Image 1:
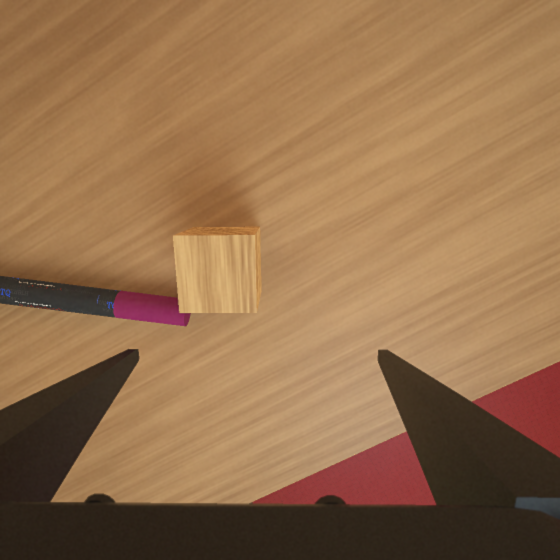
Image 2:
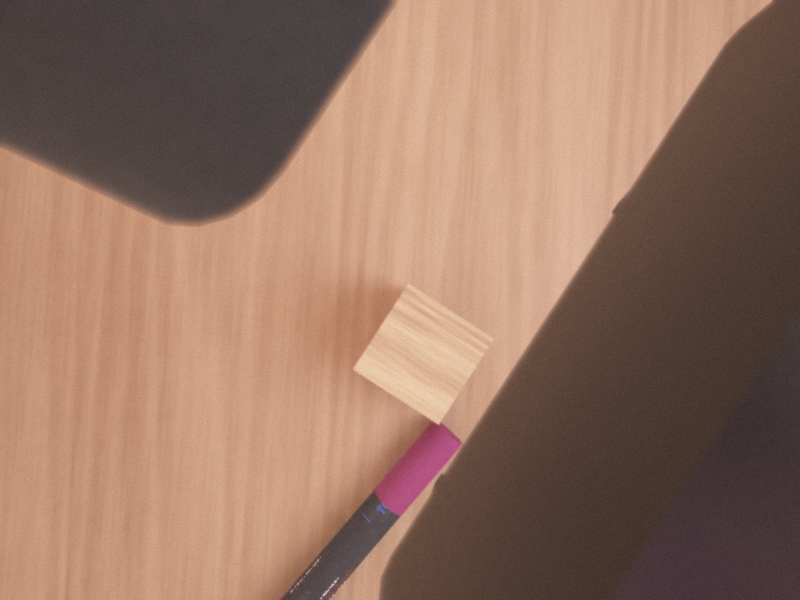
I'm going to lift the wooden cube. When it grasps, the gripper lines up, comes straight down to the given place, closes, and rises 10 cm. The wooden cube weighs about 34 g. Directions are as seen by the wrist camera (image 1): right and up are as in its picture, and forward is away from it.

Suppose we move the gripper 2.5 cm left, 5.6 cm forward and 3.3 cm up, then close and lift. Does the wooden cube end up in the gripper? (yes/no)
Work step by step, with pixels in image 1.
Open fingertips: (135, 274) and (305, 274)
Their height above the table: 1.0 cm
Way in: clear.
The fingers overlap it by 2.8 cm from their tips.
Width at the pads: 3.8 cm
Once gripped, the pads press on it head-on.
Weight: about 34 g
Center of mass: (222, 266), 0.6 cm horizontally from the middle of where it's gripped
The pads can hold that.
Answer: yes
